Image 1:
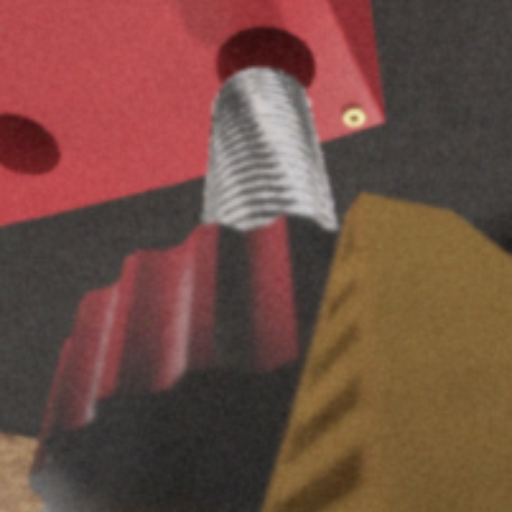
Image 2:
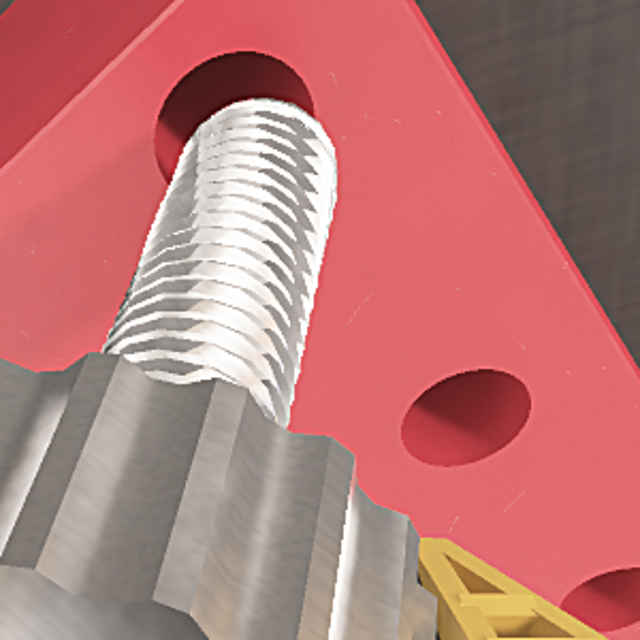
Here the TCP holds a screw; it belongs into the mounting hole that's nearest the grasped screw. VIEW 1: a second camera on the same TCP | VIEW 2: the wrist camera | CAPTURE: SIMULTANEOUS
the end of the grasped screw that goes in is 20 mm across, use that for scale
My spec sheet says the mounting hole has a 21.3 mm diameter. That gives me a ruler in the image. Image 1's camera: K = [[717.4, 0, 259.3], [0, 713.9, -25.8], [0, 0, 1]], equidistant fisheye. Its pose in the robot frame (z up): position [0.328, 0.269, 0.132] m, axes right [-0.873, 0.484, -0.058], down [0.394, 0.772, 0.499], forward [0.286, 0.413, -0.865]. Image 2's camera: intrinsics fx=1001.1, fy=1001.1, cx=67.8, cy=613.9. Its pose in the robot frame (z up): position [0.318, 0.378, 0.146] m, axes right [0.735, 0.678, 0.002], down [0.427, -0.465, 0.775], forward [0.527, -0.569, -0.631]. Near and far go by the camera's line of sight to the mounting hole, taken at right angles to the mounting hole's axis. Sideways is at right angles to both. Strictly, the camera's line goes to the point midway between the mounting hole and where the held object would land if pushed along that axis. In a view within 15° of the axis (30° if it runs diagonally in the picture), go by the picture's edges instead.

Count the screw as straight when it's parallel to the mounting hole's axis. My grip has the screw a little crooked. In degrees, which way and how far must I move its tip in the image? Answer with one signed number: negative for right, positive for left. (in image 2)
15°
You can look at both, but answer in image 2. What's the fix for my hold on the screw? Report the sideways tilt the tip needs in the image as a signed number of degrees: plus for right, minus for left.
-15°
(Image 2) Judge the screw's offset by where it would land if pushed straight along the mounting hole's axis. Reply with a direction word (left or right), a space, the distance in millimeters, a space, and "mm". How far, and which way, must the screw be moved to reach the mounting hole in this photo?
left 2 mm
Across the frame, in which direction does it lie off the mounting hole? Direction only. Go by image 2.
right
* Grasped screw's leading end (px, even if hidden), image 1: (261, 110)
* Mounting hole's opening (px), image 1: (265, 67)
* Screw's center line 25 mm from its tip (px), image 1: (265, 175)
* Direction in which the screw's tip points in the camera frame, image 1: [-0.03, -0.26, 0.97]
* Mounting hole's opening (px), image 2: (234, 136)
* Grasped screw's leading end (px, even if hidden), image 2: (259, 176)
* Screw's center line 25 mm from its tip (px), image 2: (224, 285)
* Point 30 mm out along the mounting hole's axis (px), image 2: (262, 261)
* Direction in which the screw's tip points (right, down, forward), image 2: [0.27, -0.75, 0.61]
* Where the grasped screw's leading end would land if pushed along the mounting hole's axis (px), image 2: (248, 133)
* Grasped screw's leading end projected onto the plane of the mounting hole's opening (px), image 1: (264, 75)
